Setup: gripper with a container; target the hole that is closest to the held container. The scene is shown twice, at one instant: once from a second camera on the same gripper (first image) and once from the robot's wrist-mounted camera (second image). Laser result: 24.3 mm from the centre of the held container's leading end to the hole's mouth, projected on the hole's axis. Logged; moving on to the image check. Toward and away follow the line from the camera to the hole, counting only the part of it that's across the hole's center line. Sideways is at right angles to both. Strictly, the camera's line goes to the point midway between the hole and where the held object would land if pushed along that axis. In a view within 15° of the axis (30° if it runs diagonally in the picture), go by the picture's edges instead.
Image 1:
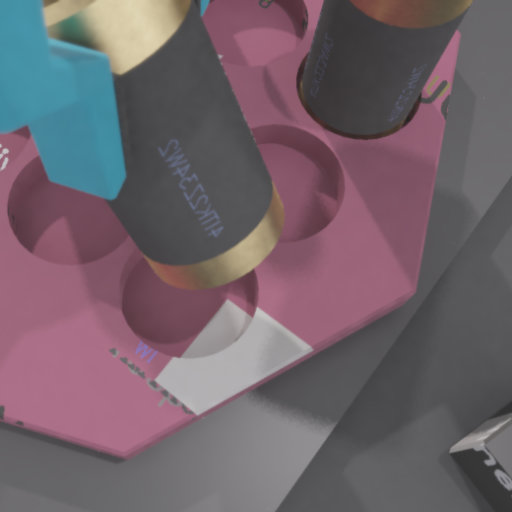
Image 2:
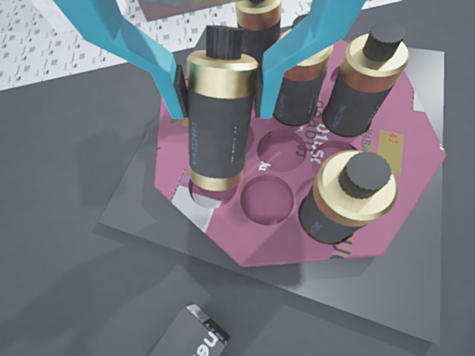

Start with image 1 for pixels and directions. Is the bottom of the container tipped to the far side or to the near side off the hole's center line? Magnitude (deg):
20° to the near side
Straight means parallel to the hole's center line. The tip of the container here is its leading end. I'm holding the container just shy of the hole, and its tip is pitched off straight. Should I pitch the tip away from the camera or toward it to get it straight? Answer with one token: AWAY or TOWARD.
AWAY
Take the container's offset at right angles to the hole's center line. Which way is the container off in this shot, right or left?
It's off to the right.
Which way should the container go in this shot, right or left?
It should go left.
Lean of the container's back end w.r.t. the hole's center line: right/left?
left
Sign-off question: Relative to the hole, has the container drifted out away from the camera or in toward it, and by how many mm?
Out away from the camera, 5.7 mm
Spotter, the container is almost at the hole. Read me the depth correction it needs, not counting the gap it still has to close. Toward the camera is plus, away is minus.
+5.7 mm
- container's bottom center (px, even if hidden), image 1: (218, 237)
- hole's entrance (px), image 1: (188, 289)
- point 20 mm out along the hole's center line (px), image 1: (189, 263)
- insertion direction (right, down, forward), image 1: [0.01, 0.35, 0.94]
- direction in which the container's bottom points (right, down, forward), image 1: [0.41, 0.62, 0.67]
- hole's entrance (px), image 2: (212, 183)
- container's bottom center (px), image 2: (215, 176)
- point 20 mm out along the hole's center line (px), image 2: (207, 172)
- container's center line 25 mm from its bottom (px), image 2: (218, 142)
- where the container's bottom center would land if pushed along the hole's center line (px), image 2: (222, 189)
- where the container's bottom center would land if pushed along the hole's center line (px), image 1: (213, 271)
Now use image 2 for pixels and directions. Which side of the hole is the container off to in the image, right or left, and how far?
Right, 4.3 mm
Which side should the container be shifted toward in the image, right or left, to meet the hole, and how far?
Left, 4.3 mm
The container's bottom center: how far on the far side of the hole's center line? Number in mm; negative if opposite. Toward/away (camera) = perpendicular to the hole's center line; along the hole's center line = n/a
-7.3
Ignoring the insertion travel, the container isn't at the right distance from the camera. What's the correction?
Move it farther from the camera.
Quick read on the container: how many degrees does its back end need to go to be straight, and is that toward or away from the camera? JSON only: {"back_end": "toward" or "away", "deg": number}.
{"back_end": "toward", "deg": 23}
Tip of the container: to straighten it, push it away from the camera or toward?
Away
